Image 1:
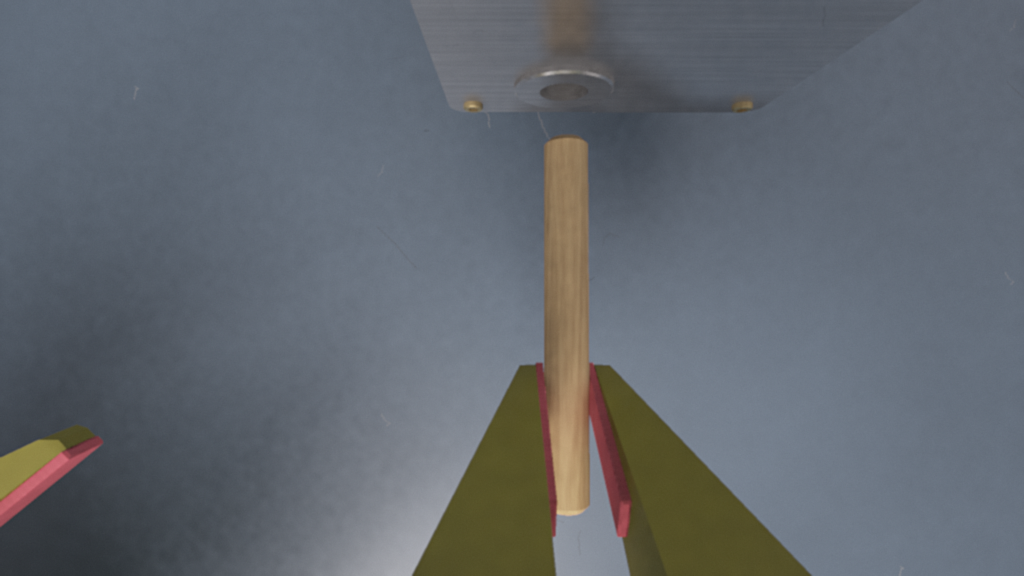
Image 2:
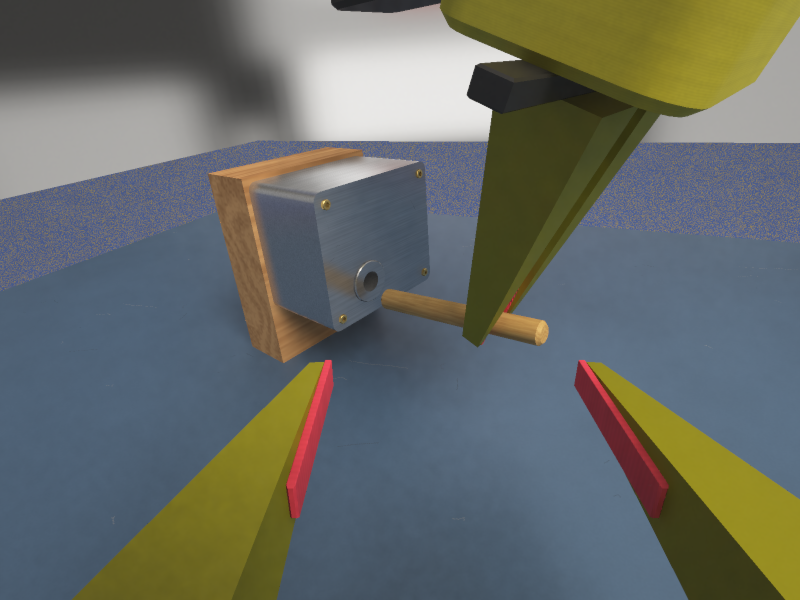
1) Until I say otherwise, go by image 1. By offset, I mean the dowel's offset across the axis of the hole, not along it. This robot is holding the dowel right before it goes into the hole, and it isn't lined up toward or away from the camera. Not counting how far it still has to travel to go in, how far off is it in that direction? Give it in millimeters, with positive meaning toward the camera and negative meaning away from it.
-7 mm
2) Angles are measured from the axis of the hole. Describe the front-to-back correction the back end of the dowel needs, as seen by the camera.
Leaning away from the camera
